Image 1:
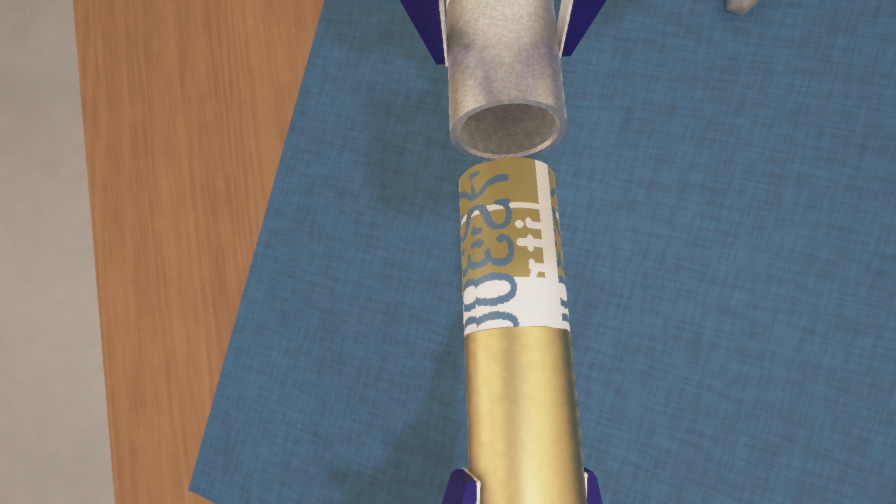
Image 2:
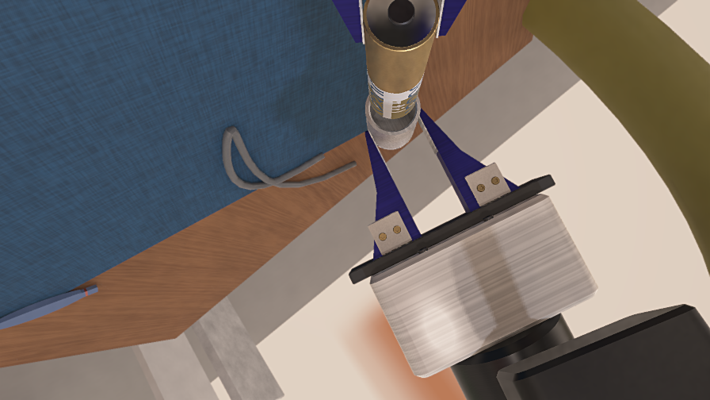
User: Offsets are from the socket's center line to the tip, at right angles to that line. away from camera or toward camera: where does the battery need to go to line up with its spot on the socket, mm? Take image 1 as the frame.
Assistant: toward camera, 2.2 mm

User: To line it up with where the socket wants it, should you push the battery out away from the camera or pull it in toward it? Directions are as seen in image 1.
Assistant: Pull in

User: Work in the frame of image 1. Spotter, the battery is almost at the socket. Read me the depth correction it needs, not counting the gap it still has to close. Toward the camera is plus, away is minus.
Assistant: +2.2 mm

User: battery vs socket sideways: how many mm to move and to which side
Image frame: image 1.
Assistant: 1.1 mm, right

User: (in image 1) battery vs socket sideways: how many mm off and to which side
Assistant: 1.1 mm, left

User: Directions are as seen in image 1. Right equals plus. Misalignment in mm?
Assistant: -1.1 mm
